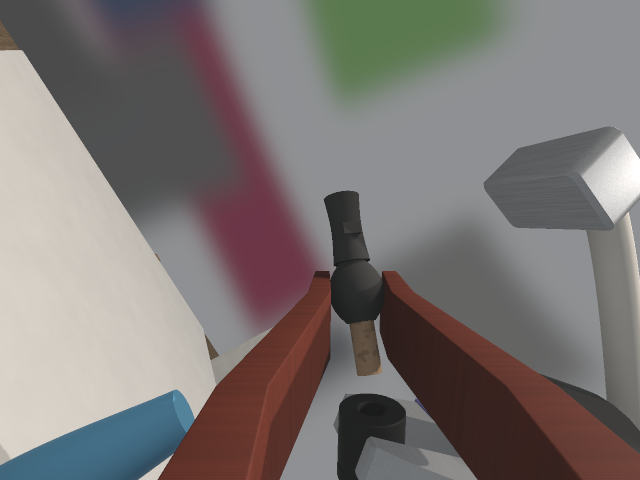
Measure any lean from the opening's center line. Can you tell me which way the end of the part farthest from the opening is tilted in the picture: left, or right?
Left
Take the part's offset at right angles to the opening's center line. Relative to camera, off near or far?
Near
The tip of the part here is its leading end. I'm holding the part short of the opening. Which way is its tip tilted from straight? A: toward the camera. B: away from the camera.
A
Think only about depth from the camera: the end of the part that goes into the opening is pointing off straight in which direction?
Toward the camera
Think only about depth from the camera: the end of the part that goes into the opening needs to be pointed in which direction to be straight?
Away from the camera
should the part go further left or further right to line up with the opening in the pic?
further right
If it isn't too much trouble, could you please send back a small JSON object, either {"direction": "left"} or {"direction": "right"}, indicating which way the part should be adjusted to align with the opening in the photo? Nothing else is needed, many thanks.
{"direction": "right"}
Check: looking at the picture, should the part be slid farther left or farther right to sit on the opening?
Farther right
